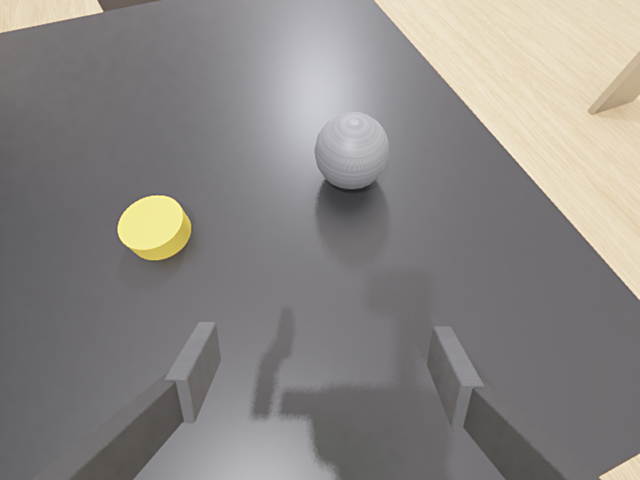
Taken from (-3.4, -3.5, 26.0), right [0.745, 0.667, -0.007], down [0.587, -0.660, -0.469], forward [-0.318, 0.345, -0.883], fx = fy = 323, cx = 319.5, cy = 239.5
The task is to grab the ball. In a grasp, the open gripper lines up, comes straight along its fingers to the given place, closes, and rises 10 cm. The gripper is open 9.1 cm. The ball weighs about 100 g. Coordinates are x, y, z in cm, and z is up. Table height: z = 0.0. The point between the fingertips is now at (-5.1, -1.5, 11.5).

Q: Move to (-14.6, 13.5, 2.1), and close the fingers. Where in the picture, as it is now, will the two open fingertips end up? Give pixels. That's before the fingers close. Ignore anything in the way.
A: (306, 169) and (403, 170)

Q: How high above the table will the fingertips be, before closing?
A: 2.1 cm

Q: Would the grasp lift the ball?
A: Yes.
